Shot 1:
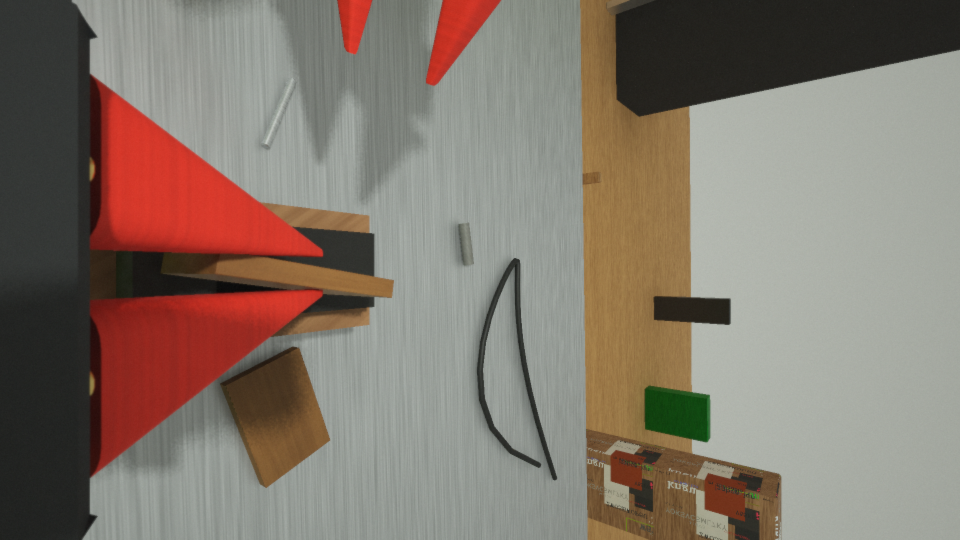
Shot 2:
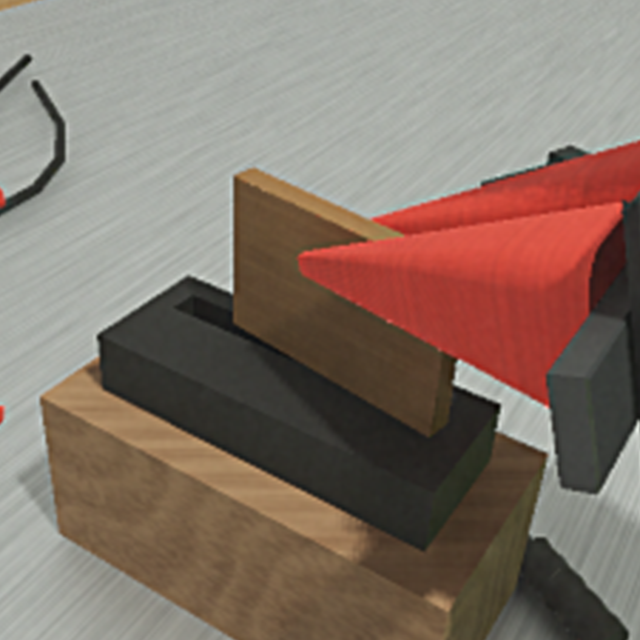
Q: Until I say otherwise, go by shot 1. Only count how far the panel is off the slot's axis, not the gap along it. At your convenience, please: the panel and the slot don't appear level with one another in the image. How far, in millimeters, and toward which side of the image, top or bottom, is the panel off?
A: Toward the top, 3 mm

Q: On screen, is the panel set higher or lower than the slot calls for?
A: higher

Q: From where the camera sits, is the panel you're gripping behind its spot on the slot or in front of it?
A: In front

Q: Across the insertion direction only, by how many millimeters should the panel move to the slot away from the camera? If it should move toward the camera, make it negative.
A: +19 mm

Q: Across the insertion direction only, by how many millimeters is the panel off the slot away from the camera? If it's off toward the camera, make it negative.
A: -19 mm

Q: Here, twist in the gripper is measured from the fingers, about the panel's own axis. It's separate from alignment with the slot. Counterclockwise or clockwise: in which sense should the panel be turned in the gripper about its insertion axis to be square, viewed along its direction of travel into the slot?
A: Counterclockwise

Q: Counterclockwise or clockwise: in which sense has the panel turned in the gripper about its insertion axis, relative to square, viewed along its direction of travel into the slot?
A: Clockwise

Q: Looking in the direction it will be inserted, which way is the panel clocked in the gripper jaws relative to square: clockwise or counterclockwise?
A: Clockwise

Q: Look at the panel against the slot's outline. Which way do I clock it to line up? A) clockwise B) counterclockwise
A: B

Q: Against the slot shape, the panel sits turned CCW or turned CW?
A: CW

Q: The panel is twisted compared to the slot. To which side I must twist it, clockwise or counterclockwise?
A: Counterclockwise
